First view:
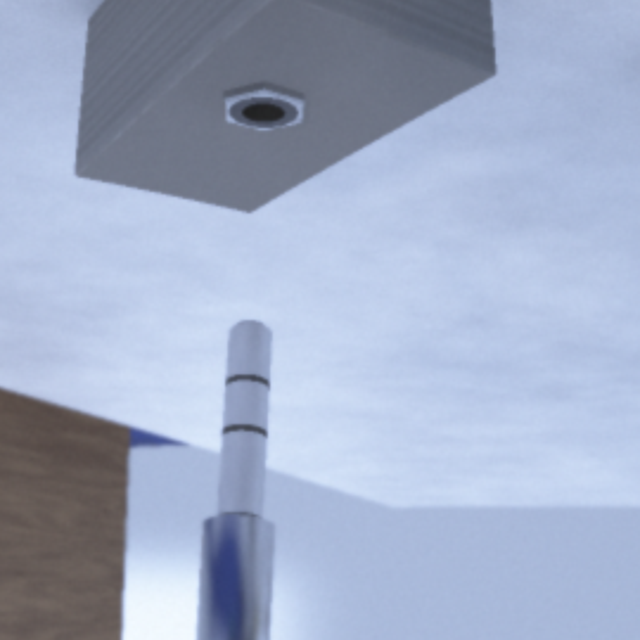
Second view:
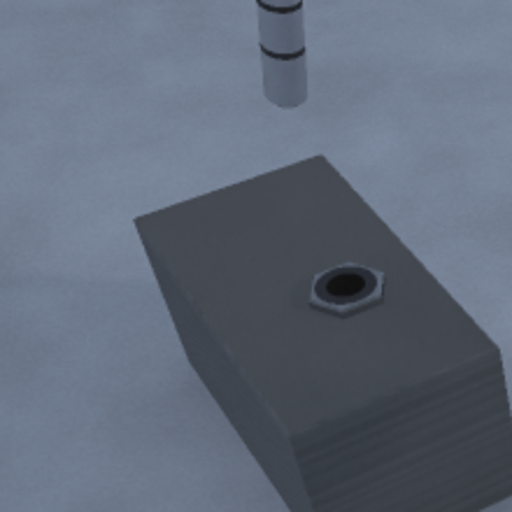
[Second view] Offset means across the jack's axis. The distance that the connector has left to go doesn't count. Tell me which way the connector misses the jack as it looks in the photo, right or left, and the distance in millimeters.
Left, 1 millimeter

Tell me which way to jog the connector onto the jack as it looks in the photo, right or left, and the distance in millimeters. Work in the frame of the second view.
Right, 1 millimeter

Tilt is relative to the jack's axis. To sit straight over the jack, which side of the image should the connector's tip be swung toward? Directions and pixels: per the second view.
Right

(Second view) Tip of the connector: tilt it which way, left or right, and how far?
9° to the right

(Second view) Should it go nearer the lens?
Yes

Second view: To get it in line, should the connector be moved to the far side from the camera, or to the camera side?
To the camera side, 3 mm.

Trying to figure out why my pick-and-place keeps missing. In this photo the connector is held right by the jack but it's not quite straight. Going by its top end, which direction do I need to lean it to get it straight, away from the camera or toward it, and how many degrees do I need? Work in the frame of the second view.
Away from the camera, 7°

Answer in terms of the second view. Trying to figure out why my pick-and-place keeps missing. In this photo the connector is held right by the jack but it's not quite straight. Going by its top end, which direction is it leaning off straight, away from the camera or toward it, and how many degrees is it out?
Toward the camera, 7°
